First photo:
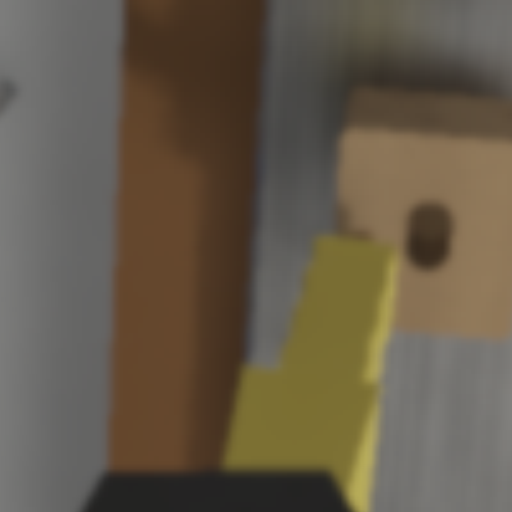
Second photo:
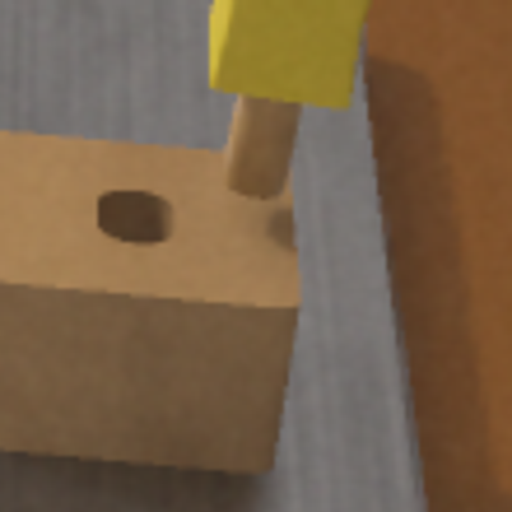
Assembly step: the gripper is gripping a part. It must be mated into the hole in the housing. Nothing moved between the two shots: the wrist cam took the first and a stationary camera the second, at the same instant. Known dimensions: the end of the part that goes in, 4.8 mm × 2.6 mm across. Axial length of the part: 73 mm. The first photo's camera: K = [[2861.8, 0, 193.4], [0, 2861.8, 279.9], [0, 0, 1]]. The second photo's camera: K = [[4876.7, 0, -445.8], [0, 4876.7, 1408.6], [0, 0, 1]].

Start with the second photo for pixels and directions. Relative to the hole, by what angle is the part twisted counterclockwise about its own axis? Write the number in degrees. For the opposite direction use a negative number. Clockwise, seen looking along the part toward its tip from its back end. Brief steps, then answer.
Across its tip, its midline runs from x=224, y=170 to x=284, y=179
Matched to the hole, that would run from x=224, y=170 to x=284, y=178
So it's rolled about 1° clockwise
Final answer: -1
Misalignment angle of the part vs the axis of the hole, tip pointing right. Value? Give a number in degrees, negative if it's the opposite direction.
-3
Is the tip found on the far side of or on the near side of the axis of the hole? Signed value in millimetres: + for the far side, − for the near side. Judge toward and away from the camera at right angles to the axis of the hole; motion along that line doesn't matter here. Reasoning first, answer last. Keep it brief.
The second photo: tip at x=254, y=174, hole at x=135, y=216
The first photo: tip at x=359, y=258, hole at x=428, y=236
Let g be the gap along the axis, d the offset away from the second photo's camera, and s the offset to the right in the second photo
s ≈ 4.6 mm
In the second photo it looks 2.3 mm out along the axis: 0.92 g + 0.39 d = 2.3
In the first photo it looks 2.0 mm out along the axis: 0.44 g + 0.89 d - 0.08 s = 2.0
Solving: g = 1.7 mm, d = 1.8 mm
Final answer: +1.8
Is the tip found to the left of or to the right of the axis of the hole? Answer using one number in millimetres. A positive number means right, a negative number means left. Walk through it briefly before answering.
Tip at x=254, y=174, hole at x=135, y=216
Gap along the axis ≈ 1.7 mm
Pushed straight in, it lands at x=248, y=213
Its miss has a component of 110.9 px right
Scale that way ≈ 23.96 px/mm
Offset = 110.9 / 23.96 = 4.6 mm
Final answer: +4.6
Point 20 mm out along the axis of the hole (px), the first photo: x=417, y=372
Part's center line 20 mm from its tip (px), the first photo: x=325, y=386
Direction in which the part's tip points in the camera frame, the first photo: [0.16, -0.42, 0.89]
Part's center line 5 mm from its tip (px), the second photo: x=278, y=62
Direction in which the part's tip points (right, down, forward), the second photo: [-0.11, 0.77, 0.63]
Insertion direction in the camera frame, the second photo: [-0.06, 0.79, 0.61]
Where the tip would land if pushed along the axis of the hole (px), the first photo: x=360, y=247
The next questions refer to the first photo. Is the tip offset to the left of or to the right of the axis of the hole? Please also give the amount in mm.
4.7 mm left
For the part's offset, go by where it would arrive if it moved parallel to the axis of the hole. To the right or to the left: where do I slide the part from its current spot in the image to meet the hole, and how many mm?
To the right, 4.7 mm
